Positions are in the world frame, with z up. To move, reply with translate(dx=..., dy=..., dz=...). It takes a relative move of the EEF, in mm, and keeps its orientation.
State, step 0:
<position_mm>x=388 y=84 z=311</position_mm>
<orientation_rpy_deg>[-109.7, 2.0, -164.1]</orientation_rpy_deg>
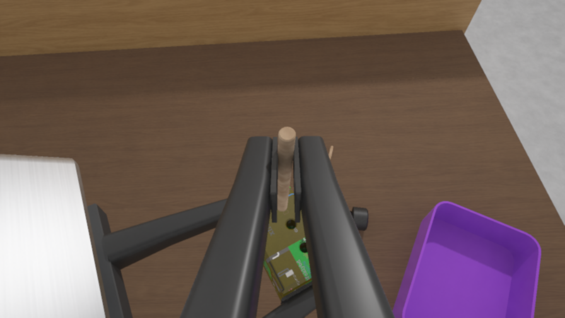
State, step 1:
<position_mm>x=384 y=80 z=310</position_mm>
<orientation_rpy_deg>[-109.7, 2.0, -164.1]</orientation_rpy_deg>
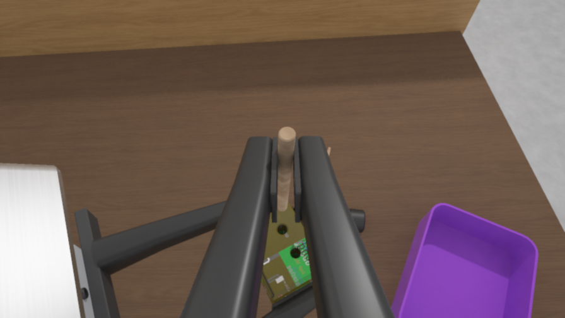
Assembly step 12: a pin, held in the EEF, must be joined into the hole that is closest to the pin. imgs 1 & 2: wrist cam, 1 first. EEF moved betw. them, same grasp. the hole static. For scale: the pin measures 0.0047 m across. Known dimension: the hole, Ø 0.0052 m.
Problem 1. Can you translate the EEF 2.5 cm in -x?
translate(dx=-25, dy=0, dz=0)
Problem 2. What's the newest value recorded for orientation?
[-109.7, 2.0, -164.1]
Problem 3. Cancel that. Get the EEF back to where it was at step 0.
translate(dx=4, dy=4, dz=1)
